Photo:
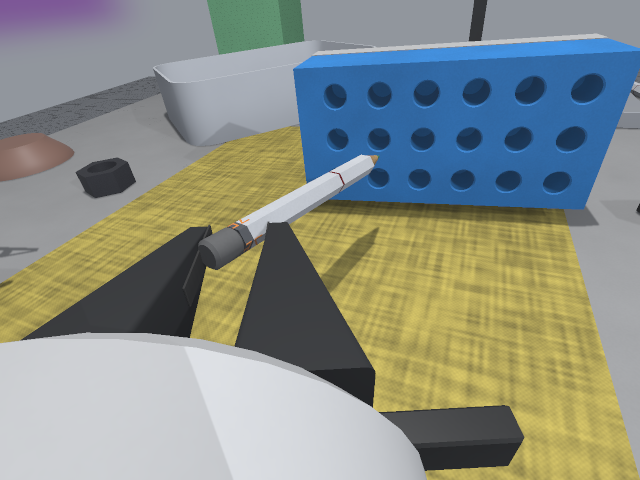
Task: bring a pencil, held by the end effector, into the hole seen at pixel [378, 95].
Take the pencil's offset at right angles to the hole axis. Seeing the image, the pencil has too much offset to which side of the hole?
The right
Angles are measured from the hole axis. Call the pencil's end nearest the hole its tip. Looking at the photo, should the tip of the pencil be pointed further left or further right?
It should be pointed further left.
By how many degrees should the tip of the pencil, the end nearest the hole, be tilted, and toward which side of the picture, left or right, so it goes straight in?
21° to the left
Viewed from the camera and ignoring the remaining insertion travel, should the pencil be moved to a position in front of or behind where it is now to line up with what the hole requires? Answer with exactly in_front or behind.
in_front
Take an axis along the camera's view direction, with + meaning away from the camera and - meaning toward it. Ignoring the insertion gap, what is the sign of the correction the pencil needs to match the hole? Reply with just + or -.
-
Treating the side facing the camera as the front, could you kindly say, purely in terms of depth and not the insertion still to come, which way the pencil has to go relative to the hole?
Toward the front
